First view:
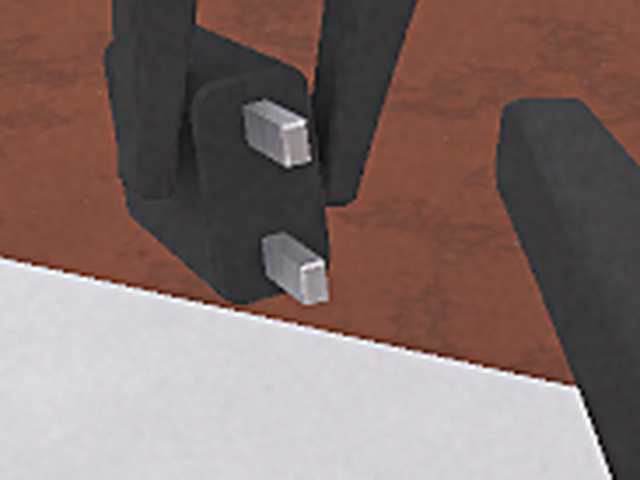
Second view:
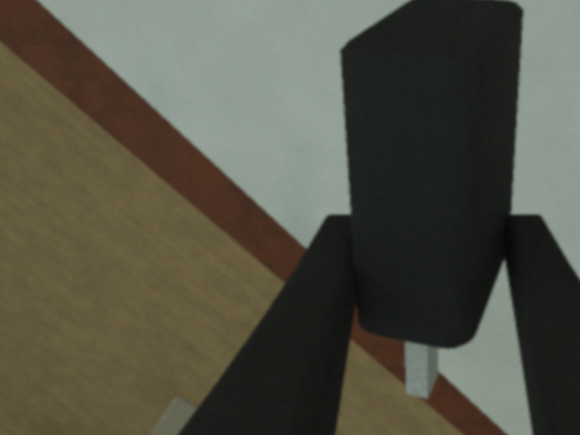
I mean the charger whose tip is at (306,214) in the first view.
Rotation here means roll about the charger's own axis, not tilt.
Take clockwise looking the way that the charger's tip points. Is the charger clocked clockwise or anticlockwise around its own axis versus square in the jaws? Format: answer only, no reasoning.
clockwise
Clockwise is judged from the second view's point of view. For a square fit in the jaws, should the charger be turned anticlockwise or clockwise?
anticlockwise
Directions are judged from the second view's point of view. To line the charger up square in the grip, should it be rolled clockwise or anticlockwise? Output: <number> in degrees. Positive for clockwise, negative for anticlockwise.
-17
